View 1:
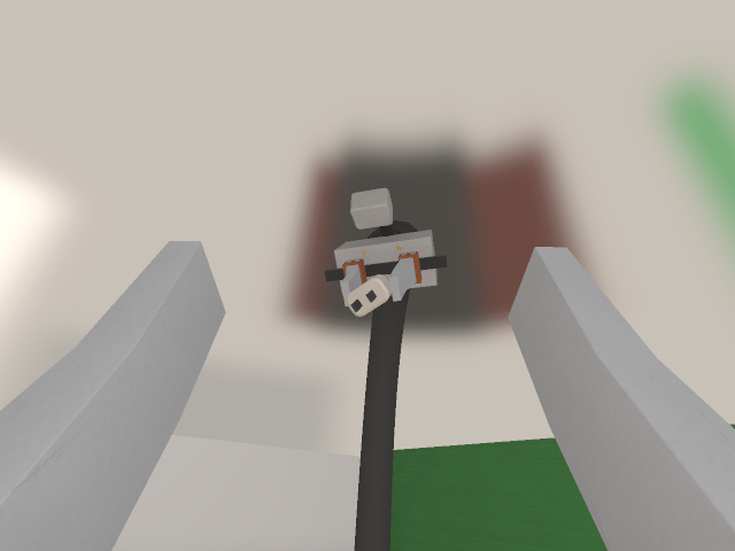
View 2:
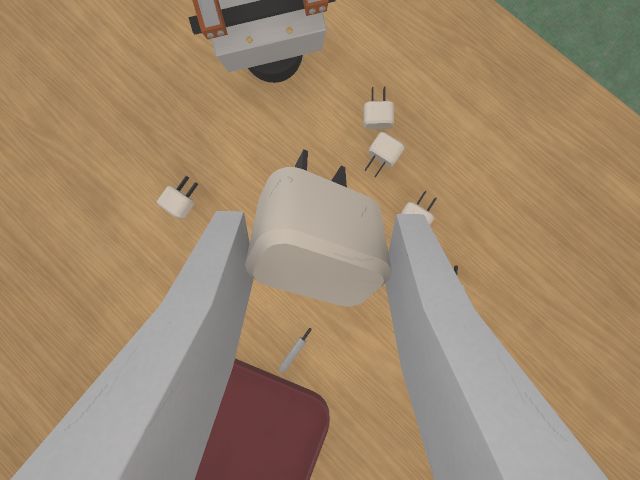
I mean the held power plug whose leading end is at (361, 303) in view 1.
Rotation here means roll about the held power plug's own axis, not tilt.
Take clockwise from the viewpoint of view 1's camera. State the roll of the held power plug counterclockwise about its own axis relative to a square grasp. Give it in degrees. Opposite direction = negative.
+26

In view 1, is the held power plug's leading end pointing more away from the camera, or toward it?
Toward

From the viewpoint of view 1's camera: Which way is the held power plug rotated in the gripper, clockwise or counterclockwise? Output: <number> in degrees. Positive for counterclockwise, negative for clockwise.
+26

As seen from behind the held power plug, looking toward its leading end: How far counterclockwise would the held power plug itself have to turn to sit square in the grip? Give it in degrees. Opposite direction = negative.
+26

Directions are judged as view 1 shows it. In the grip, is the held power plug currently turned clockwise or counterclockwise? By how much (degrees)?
26° counterclockwise
